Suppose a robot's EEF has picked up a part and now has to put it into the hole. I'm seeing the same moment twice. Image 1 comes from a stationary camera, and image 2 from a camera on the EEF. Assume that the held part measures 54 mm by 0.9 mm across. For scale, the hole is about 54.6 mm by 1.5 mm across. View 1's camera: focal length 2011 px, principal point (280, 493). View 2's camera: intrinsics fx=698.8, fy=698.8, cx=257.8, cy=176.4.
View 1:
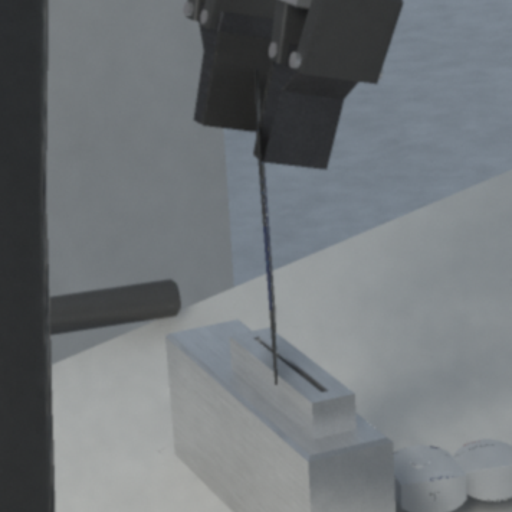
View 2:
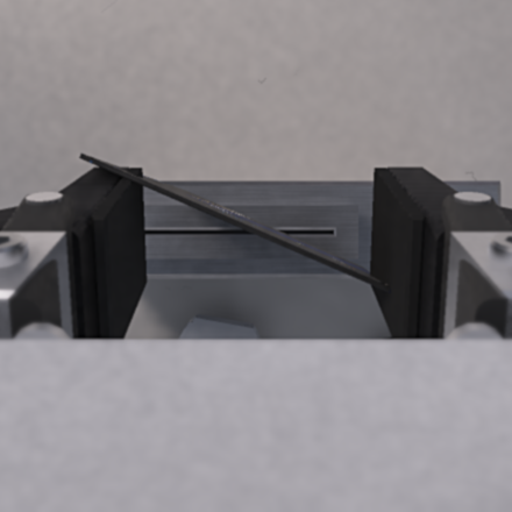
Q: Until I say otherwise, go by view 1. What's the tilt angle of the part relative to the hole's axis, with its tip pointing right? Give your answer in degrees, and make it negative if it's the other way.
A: 1
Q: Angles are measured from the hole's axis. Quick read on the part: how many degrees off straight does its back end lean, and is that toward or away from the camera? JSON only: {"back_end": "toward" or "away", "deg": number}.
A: {"back_end": "toward", "deg": 6}
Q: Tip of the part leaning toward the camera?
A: No
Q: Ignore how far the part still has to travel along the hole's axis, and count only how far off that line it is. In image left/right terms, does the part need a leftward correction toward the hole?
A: No
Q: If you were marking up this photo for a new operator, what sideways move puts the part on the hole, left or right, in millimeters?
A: Right, 4 mm
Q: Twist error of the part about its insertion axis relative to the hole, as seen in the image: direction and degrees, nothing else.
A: clockwise 23°
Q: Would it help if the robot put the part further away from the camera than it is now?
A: No
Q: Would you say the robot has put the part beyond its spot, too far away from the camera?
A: Yes
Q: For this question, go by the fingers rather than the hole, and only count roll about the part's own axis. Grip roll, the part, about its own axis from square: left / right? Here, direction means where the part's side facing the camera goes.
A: left
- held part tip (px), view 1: (275, 346)
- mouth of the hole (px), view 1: (289, 363)
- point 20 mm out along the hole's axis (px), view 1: (286, 306)
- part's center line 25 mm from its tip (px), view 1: (270, 278)
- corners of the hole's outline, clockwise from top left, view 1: (256, 338), (260, 338), (325, 389), (321, 390)
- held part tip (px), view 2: (271, 229)
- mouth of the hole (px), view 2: (238, 232)
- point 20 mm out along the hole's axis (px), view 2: (236, 235)
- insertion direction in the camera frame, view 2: [0.00, 0.04, 1.00]
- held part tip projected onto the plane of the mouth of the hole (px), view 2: (271, 228)
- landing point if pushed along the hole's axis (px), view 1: (275, 354)
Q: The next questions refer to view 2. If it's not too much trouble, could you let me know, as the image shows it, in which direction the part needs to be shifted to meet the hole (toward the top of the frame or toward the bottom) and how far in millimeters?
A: Toward the bottom of the frame, 1 mm
